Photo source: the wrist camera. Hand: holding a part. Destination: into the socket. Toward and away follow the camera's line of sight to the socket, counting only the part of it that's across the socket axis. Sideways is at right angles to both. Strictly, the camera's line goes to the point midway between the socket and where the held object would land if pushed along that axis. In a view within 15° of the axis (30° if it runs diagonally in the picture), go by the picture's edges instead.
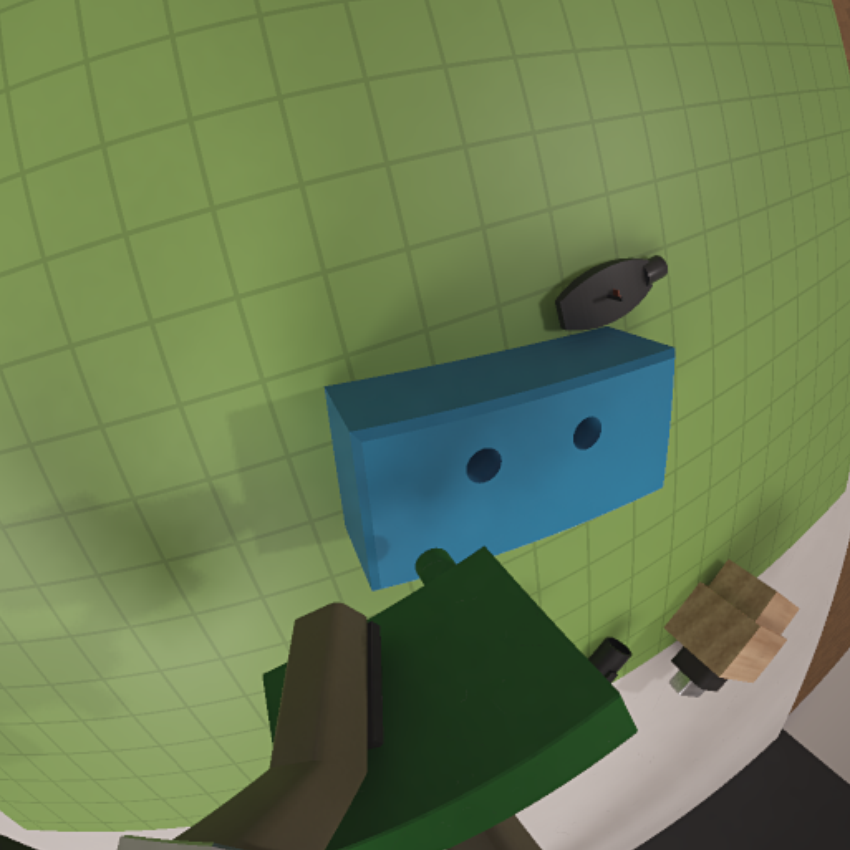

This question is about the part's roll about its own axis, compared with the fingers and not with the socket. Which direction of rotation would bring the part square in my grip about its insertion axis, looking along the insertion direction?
Counterclockwise
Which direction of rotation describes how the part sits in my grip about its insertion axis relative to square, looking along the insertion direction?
Clockwise
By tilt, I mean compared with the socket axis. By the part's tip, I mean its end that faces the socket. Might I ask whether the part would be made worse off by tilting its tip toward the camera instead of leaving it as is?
No
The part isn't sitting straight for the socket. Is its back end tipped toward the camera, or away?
Toward
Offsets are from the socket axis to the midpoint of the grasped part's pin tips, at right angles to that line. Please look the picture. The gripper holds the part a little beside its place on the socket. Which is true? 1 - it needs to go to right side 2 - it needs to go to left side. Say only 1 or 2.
1
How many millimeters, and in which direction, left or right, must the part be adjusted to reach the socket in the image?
47.7 mm, right
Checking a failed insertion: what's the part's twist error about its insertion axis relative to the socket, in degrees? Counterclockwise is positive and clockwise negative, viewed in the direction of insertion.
22.7°
